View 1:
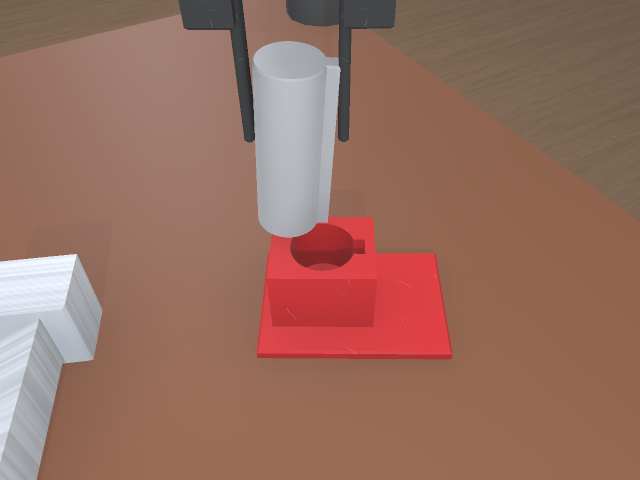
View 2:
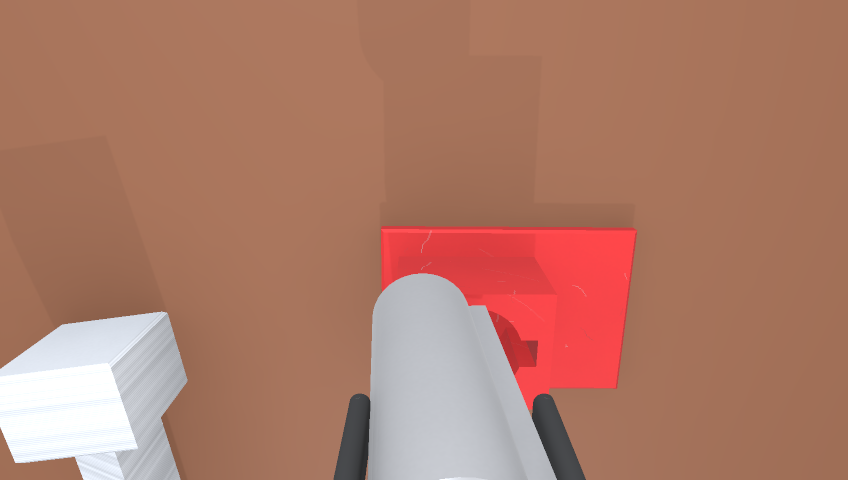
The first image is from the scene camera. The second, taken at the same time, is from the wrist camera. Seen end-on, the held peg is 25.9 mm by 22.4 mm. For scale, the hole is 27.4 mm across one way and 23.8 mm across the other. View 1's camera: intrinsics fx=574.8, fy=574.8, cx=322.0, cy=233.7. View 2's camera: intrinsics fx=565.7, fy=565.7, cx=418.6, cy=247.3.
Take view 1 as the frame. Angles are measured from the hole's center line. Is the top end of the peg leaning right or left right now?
Right
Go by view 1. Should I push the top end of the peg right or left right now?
Left
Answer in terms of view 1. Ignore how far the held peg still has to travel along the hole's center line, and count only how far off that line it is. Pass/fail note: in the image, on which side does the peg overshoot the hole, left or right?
Left
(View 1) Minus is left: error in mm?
-12 mm
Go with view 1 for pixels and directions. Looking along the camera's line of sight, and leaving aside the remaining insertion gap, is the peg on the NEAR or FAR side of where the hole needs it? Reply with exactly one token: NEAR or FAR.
FAR
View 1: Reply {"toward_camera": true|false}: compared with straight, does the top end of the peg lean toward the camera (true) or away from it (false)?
{"toward_camera": true}
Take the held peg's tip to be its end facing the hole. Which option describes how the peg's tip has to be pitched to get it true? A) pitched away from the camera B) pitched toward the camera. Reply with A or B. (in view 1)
B
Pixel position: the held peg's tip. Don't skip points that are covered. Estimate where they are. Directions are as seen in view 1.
(288, 216)
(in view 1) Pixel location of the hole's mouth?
(322, 246)
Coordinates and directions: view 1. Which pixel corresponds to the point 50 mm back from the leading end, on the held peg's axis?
(289, 102)
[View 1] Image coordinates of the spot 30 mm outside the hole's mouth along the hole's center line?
(321, 183)
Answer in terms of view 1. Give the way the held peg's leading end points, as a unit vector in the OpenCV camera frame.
[-0.05, 0.68, 0.73]
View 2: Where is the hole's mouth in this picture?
(473, 353)
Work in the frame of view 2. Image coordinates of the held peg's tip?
(421, 317)
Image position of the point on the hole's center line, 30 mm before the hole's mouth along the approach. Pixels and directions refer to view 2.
(488, 428)
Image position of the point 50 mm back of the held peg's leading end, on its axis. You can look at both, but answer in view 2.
(444, 468)
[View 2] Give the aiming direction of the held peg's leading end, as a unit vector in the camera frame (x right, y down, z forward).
[-0.06, -0.33, 0.94]
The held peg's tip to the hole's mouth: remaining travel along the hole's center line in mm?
4 mm
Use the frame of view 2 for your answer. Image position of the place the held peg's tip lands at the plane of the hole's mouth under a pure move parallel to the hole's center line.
(420, 310)
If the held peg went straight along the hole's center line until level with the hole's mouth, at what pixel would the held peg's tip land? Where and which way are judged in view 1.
(288, 224)
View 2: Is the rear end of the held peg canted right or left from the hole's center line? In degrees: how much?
right, 3°
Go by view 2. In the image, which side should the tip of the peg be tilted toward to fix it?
Right
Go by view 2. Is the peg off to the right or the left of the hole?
It's off to the left.
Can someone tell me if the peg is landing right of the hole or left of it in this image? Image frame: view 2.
It's landing left of it.
